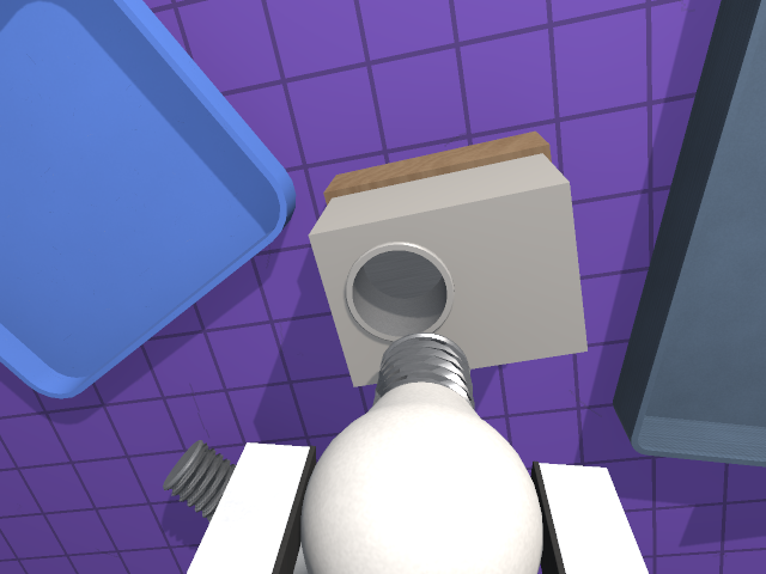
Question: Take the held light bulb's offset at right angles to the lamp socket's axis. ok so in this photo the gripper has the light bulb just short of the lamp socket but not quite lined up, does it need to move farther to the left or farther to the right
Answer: farther to the left

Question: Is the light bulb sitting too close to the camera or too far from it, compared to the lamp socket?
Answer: Too far
